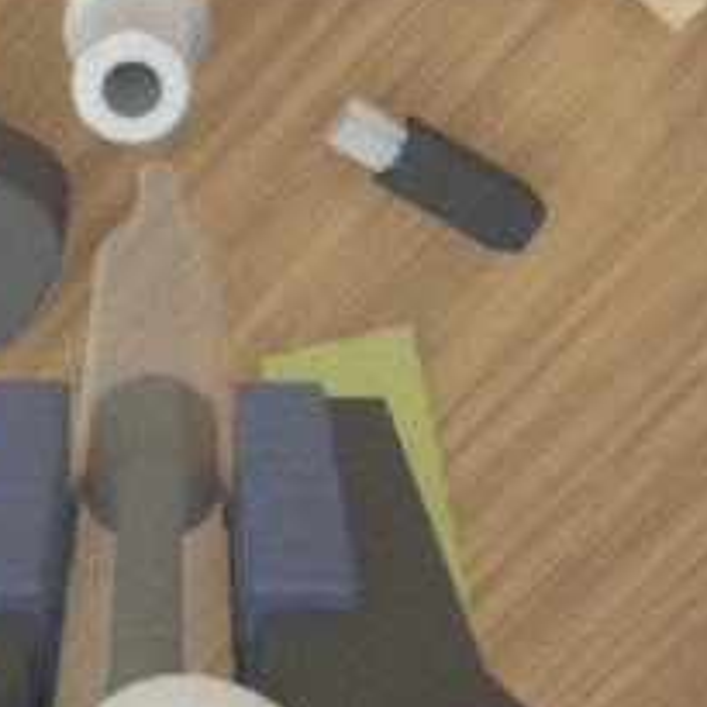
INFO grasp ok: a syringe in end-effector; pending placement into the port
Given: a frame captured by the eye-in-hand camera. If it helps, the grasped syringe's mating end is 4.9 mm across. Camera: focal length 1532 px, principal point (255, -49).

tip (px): (159, 176)
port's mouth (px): (131, 89)
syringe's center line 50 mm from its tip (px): (151, 463)
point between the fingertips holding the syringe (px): (151, 478)
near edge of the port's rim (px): (133, 59)
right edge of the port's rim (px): (163, 91)
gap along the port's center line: 24 mm
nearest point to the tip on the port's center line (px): (125, 173)
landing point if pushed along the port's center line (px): (161, 92)
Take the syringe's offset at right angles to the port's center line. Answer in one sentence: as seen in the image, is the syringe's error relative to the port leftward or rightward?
Its error is rightward.
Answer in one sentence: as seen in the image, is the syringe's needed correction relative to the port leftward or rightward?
Its needed correction is leftward.
